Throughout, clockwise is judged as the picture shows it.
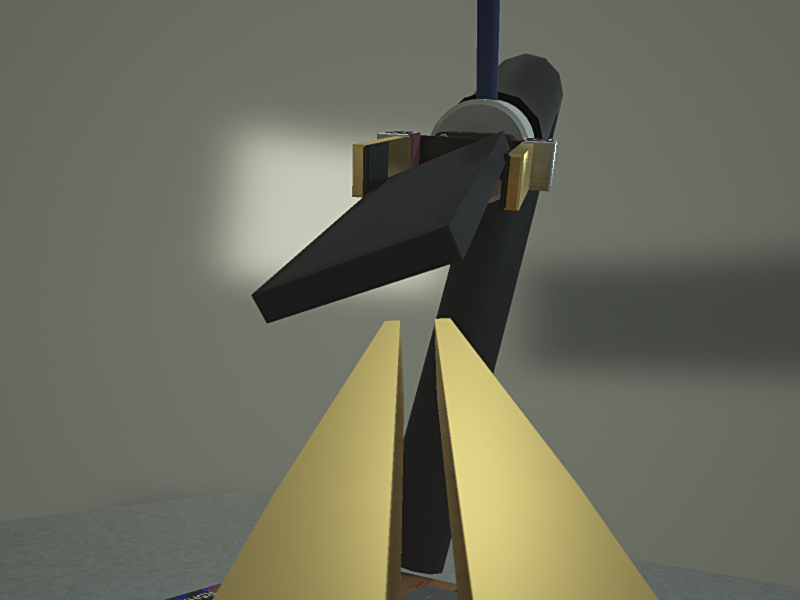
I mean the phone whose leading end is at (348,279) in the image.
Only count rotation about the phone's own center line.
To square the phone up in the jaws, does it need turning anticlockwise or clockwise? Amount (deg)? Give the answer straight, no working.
25 deg clockwise
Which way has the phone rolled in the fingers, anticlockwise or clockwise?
anticlockwise
